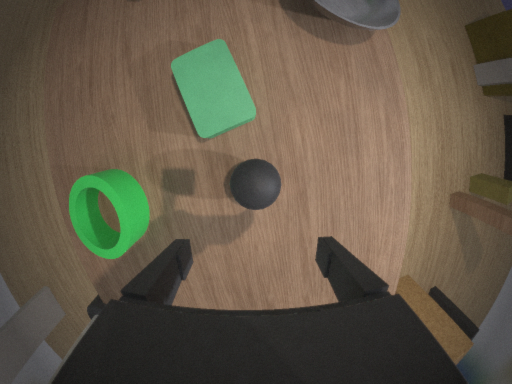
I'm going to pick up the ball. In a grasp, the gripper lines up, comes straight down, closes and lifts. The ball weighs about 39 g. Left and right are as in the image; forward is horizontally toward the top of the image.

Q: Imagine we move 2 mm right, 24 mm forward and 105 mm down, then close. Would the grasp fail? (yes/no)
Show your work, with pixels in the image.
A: Open fingertips: (221, 174) and (289, 173)
Their height above the table: 20 mm
Way in: clear.
The fingers overlap it by 29 mm from their tips.
Width at the pads: 49 mm
Once gripped, the pads press on it about 10° from head-on.
Weight: about 39 g
Center of mass: (255, 184), 9 mm horizontally from the middle of where it's gripped
The pads can hold that.
Answer: no

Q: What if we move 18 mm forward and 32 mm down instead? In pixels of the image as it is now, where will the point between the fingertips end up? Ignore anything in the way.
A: (253, 201)
